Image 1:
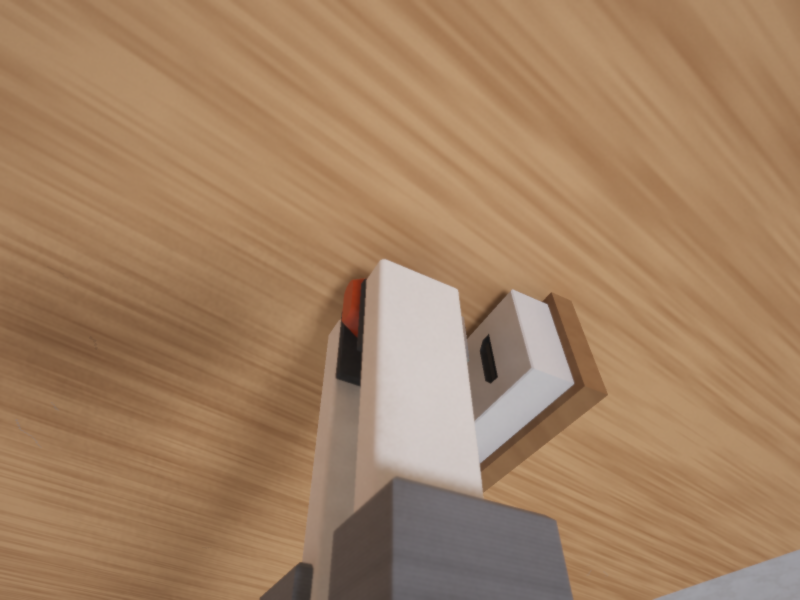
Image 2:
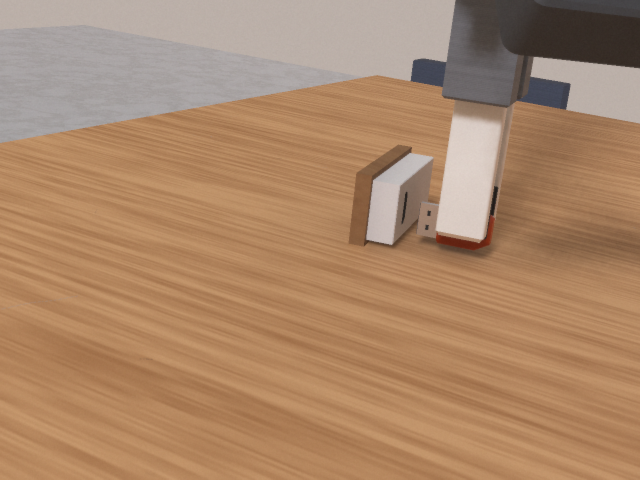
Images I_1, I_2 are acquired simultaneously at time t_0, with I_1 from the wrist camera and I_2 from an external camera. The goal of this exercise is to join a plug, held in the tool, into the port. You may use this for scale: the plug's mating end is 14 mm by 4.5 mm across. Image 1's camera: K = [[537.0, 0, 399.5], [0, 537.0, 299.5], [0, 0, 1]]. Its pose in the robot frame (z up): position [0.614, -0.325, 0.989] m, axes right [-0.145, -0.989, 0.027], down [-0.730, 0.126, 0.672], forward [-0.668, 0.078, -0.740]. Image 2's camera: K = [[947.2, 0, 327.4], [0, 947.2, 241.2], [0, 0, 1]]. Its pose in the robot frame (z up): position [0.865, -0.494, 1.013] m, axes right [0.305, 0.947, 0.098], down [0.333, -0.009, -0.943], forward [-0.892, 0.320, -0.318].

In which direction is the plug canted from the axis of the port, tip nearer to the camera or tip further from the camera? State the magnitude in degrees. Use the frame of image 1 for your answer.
0°
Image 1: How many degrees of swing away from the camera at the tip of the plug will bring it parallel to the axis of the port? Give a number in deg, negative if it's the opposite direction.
0
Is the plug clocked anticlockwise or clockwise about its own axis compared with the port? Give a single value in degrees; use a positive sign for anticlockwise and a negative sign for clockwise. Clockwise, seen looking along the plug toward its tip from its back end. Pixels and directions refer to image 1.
-2
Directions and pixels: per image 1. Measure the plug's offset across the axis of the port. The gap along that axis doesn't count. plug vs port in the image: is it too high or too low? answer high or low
high
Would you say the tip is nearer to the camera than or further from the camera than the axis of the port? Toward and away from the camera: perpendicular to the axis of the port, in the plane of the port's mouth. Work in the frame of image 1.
further
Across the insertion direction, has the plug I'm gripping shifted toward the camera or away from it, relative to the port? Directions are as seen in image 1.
It has shifted away from the camera.
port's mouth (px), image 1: (487, 360)
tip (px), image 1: (462, 343)
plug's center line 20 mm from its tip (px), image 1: (390, 316)
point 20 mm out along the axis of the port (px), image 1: (417, 334)
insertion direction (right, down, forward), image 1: [0.88, 0.34, 0.34]
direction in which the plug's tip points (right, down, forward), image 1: [0.88, 0.34, 0.34]
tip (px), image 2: (419, 217)
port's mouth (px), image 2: (404, 207)
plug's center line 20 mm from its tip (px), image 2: (465, 226)
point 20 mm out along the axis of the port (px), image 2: (450, 216)
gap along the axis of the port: 0.0067 m
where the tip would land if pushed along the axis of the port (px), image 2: (404, 214)
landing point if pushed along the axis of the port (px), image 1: (484, 351)
